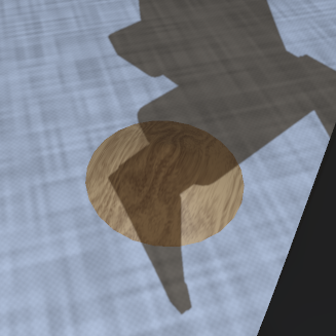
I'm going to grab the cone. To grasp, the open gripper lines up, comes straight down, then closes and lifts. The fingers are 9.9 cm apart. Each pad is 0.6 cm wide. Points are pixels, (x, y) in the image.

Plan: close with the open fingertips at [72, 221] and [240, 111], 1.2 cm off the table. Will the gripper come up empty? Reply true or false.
true
